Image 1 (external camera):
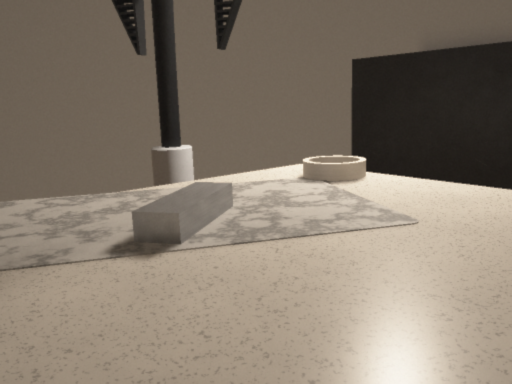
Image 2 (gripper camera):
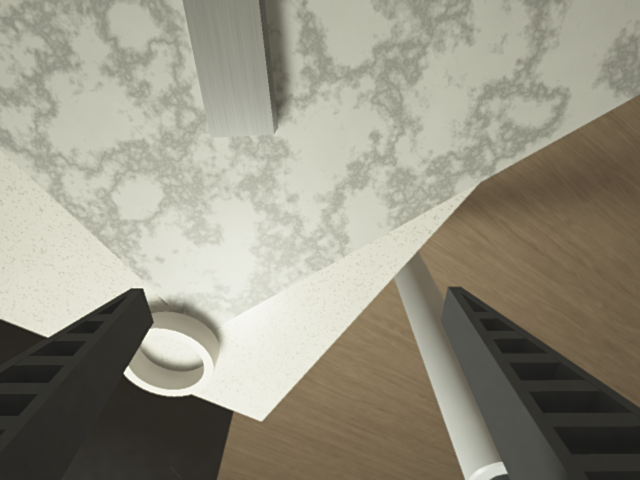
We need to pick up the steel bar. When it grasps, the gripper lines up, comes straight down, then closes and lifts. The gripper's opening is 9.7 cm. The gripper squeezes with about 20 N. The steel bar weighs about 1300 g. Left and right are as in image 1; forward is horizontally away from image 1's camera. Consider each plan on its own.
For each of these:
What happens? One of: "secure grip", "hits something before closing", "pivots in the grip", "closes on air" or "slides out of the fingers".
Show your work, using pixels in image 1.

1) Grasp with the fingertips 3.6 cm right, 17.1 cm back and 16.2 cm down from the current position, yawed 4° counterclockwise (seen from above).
Open fingertips: (151, 226) and (258, 230)
Their height above the table: 1.0 cm
Way in: a finger hits the steel bar at (149, 206).
Answer: hits something before closing

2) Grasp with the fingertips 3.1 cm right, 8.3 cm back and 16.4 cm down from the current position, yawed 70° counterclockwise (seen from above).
Open fingertips: (172, 216) and (237, 198)
Their height above the table: 0.9 cm
Way in: a finger hits the steel bar at (163, 198).
Answer: hits something before closing

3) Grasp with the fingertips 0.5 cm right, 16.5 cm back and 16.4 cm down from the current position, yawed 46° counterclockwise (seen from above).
Open fingertips: (110, 238) and (219, 220)
Their height above the table: 0.9 cm
Way in: clear.
The fingers overlap it by 1.8 cm from their tips.
They meet a corner or a slope.
That's too steep for friction to hold.
Answer: slides out of the fingers

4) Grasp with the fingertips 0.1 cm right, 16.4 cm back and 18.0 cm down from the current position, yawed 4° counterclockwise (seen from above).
Open fingertips: (115, 244) and (217, 249)
Their height above the table: -0.7 cm
Way in: a finger hits the table at (108, 239).
Answer: hits something before closing

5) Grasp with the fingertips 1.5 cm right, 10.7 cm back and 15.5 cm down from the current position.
Open fingertips: (146, 203) and (235, 206)
Their height above the table: 1.7 cm
Way in: clear.
The fingers overlap it by 1.0 cm from their tips.
Width at the pads: 4.3 cm
Once gripped, the pads press on it head-on.
Weight: about 1300 g
Center of mass: (189, 208), 0.1 cm horizontally from the middle of where it's gripped
The pads can hold that.
Answer: secure grip
